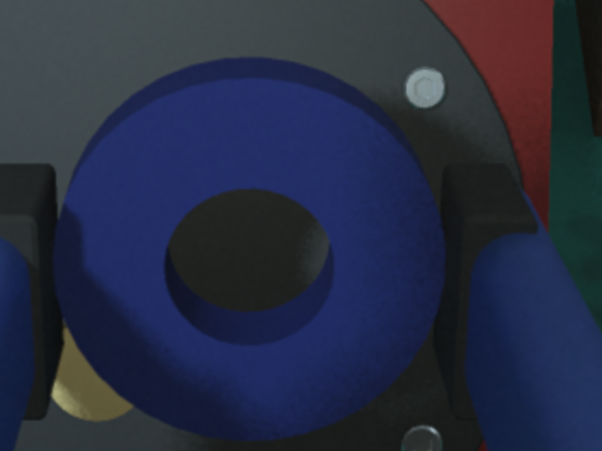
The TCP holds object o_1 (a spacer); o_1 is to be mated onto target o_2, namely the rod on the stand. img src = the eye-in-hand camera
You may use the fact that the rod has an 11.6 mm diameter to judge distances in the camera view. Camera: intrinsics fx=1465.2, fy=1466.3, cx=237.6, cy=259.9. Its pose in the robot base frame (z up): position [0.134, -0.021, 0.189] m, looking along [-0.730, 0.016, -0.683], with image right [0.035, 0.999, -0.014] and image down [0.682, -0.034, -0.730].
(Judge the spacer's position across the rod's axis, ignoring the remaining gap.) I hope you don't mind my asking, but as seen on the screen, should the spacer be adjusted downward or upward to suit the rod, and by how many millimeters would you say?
Downward, 16 mm

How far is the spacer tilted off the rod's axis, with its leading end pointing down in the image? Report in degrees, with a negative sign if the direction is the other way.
-13

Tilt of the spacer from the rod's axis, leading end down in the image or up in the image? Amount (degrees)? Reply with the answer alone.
13 deg up

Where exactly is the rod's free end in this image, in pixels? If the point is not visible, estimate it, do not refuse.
(96, 370)

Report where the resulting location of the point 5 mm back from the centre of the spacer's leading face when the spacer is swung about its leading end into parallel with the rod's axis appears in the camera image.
(248, 245)

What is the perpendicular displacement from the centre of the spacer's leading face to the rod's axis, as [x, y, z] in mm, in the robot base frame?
[8.0, -17.4, -12.8]

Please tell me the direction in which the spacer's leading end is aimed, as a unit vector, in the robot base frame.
[-0.94, 0.03, -0.35]

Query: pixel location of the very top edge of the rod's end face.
(95, 319)

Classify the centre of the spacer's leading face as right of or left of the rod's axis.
right

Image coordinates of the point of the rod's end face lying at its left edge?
(44, 370)

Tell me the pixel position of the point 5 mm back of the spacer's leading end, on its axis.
(249, 256)

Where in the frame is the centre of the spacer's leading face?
(248, 238)

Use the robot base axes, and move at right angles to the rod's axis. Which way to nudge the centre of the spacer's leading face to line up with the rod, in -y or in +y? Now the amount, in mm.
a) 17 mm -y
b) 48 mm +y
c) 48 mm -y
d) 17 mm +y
a

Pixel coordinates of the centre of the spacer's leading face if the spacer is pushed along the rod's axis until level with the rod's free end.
(248, 231)

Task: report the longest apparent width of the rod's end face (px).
104

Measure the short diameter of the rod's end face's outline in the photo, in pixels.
101
